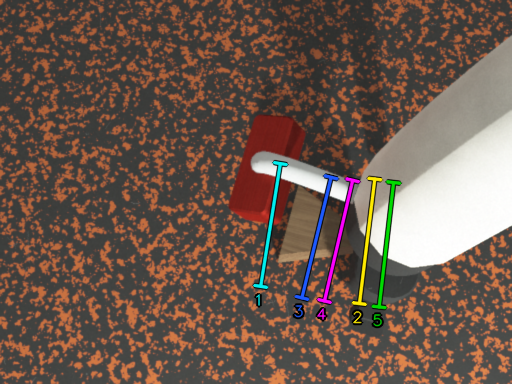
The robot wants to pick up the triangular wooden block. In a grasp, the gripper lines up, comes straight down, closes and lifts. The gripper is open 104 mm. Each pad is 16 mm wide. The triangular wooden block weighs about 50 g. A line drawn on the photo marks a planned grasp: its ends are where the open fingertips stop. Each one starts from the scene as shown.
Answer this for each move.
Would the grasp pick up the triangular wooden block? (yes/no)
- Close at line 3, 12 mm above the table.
yes
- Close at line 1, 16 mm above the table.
no
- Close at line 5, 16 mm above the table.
no
